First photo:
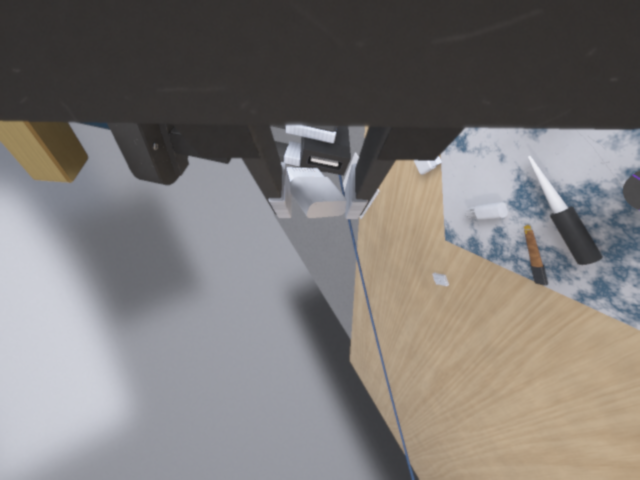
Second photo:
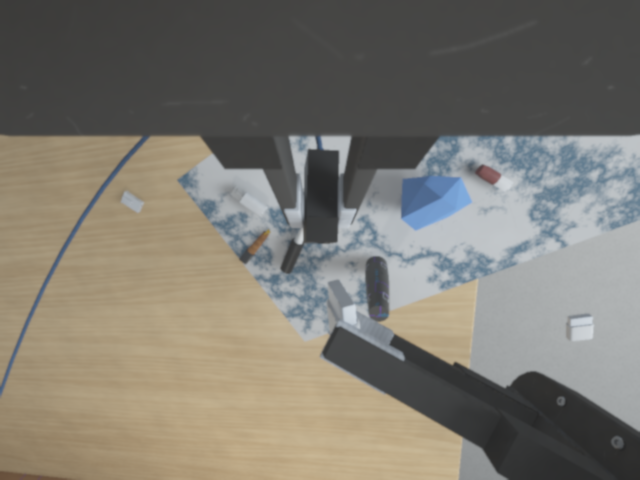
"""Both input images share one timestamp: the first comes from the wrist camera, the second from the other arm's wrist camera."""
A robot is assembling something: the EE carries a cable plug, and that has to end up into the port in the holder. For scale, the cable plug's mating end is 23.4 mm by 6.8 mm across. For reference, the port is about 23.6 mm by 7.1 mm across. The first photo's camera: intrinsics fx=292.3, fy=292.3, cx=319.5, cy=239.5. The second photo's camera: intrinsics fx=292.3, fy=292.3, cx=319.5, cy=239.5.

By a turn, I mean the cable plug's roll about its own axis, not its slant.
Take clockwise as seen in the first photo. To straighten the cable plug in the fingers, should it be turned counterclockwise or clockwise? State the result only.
Counterclockwise
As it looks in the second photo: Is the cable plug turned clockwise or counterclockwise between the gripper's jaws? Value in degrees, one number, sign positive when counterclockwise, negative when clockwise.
21
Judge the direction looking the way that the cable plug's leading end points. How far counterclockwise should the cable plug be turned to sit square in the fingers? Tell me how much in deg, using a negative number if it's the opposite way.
21
